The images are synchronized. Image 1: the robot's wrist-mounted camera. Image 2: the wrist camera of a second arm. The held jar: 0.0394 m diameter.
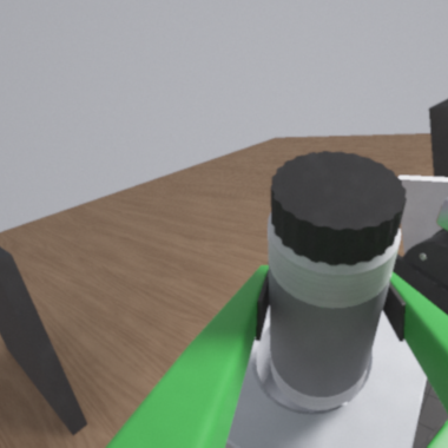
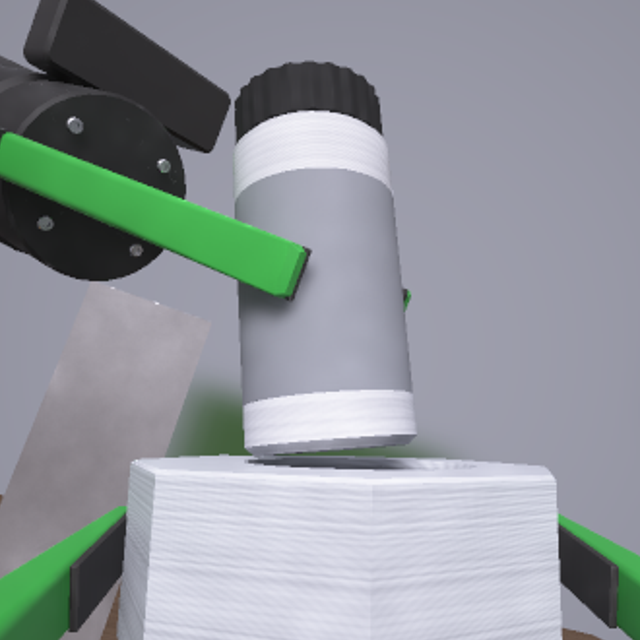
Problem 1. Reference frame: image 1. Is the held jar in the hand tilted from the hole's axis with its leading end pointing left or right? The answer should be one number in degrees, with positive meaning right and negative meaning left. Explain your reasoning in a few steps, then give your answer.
Leading end at [319, 357]
50 mm back along its center line: [328, 274]
If it were straight, that would be at [323, 263]
The difference has a component of 5.0 px right
At about 2.93 px/mm, that's 5.0 / 2.93 = 1.7 mm
Its tail end leans asin(1.7 / 50) = 2° that way, so its leading end points left
Final answer: -2
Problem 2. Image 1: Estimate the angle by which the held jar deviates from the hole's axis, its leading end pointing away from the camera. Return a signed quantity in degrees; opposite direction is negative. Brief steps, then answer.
If it were straight, the held jar would be seen about 35° from end-on
It's seen about 29° from end-on
Its tail end leans 35 - 29 = 6° toward the camera, so its leading end points away from the camera
Final answer: 6
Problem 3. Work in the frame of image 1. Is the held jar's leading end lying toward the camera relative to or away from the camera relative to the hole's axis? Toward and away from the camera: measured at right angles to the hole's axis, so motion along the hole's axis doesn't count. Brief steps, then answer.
Image 1: leading end at [319, 357], hole at [312, 348]
Image 2: leading end at [331, 450], hole at [359, 462]
Let g be the gap along the axis, d the offset away from image 1's camera, and s the offset to the right in image 1
s ≈ 2.8 mm
In image 1 it looks -3.3 mm out along the axis: 0.58 g + 0.81 d - 0.01 s = -3.3
In image 2 it looks 2.7 mm out along the axis: 1.0 g - 0.03 d - 0.04 s = 2.7
Solving: g = 2.6 mm, d = -5.9 mm
Final answer: Toward
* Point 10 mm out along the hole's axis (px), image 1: [313, 332]
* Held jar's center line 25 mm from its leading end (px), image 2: [324, 344]
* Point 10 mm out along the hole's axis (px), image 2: [360, 418]
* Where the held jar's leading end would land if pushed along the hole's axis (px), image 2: [331, 461]
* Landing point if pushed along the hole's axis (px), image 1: [318, 361]
